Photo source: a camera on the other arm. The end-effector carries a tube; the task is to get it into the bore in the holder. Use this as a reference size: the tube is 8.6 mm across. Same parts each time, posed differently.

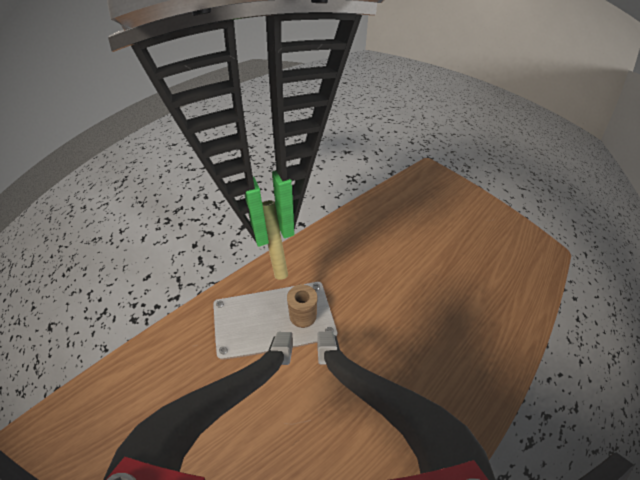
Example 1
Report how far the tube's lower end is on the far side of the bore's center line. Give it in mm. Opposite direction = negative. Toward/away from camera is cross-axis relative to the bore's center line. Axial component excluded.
5.3

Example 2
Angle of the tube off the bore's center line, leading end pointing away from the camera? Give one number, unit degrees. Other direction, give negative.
-18

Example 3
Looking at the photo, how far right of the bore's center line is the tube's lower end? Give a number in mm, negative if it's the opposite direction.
-11.9
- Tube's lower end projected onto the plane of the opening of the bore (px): (283, 291)

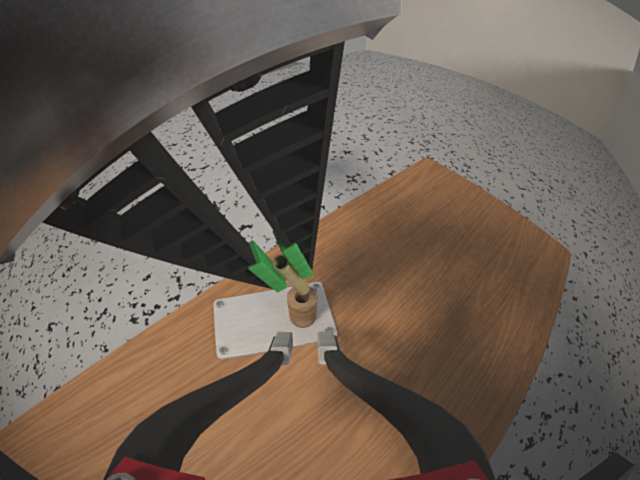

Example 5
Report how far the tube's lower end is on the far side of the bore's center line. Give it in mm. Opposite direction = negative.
-1.8

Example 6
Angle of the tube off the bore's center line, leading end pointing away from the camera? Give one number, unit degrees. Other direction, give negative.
18

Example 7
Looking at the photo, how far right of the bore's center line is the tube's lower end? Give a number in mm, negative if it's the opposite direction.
0.6
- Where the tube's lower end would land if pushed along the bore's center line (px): (303, 299)

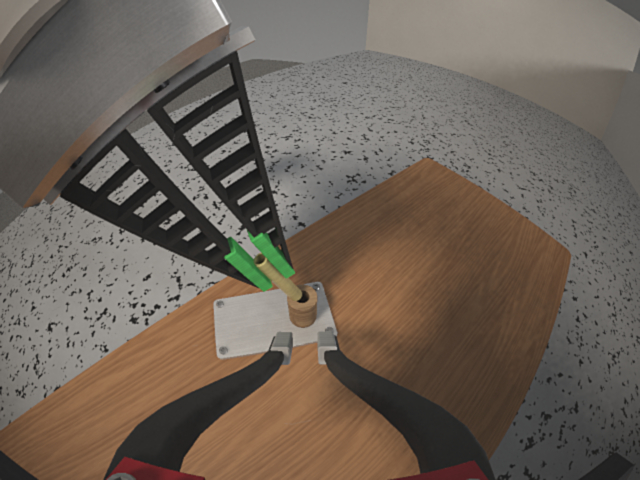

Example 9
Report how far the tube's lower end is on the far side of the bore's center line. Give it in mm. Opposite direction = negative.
0.4

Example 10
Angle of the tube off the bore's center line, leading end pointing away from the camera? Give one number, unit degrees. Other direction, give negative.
6

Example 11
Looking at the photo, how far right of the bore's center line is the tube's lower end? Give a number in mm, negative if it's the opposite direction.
-4.0
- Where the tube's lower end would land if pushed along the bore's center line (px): (296, 296)

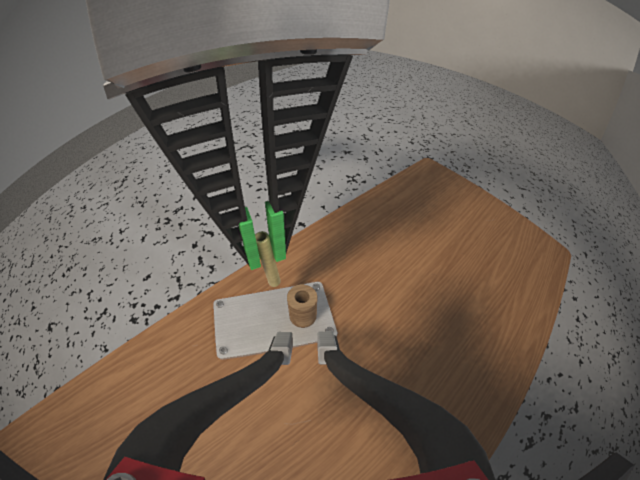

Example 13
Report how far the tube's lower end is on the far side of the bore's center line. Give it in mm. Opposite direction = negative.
13.4

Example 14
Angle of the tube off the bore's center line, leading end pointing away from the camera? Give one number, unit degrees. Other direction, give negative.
4

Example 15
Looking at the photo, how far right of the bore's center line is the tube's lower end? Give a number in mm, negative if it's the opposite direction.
-17.3
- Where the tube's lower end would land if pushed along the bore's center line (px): (274, 283)

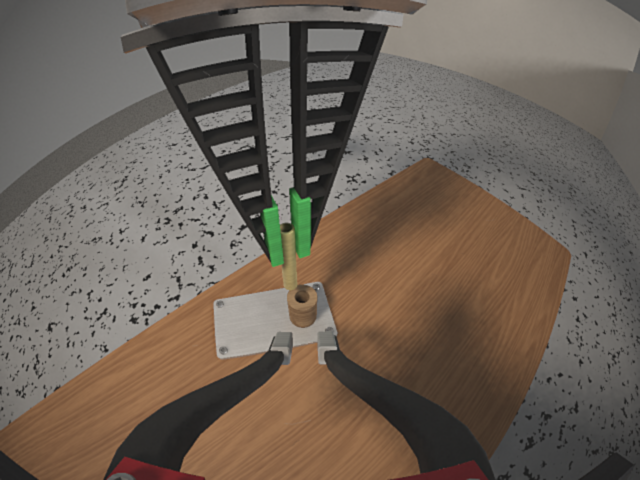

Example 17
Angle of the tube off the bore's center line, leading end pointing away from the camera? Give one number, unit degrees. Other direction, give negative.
-1

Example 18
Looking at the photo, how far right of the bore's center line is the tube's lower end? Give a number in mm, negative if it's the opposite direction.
-6.9
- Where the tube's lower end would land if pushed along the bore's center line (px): (291, 296)

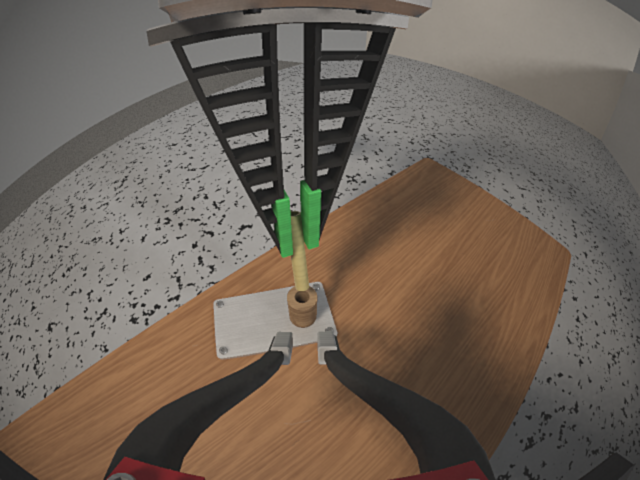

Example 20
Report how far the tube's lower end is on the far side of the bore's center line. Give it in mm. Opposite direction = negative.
-2.5

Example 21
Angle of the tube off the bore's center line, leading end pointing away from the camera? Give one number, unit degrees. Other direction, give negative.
-20

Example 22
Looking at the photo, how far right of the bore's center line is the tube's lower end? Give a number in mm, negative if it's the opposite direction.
0.4
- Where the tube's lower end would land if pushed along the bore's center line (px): (302, 300)

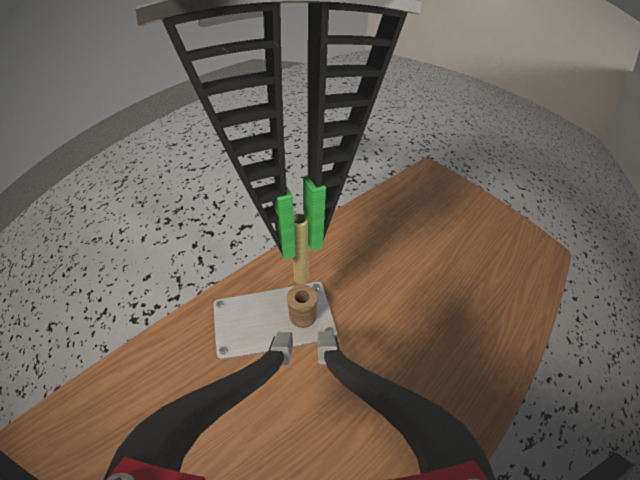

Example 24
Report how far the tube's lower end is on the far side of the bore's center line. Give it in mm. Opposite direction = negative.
0.0

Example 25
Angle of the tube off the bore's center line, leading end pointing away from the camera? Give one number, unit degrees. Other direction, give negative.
0

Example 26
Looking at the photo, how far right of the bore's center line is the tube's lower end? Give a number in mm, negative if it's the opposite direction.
0.0
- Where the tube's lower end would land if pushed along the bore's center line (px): (302, 296)

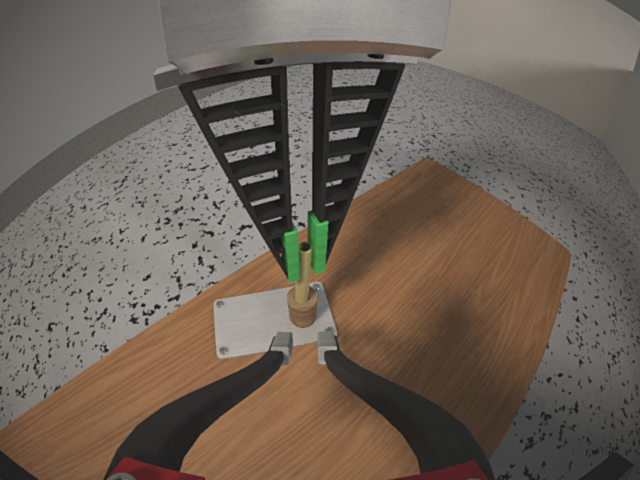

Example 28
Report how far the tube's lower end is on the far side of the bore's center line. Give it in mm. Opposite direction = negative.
-1.4

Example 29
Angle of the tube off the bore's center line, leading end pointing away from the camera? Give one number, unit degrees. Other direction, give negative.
-3

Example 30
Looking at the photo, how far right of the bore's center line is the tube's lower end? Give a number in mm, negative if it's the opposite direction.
-0.3
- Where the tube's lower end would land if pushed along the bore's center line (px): (301, 298)
